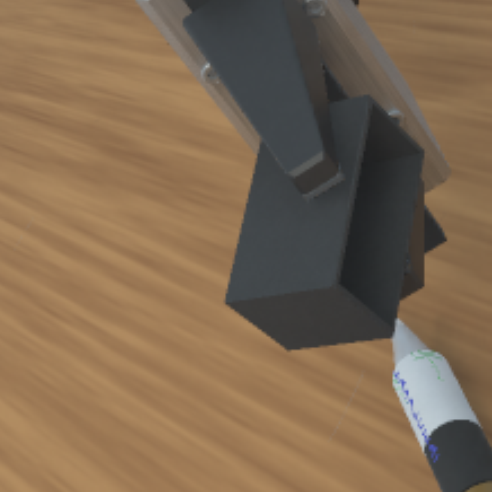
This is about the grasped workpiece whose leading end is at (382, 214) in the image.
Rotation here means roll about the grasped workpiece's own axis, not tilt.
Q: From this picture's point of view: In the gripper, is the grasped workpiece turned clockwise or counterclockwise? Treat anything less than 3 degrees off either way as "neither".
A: Counterclockwise

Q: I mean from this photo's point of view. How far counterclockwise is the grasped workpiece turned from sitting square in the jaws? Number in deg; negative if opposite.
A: 11.9

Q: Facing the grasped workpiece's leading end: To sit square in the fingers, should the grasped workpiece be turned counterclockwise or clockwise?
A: Clockwise
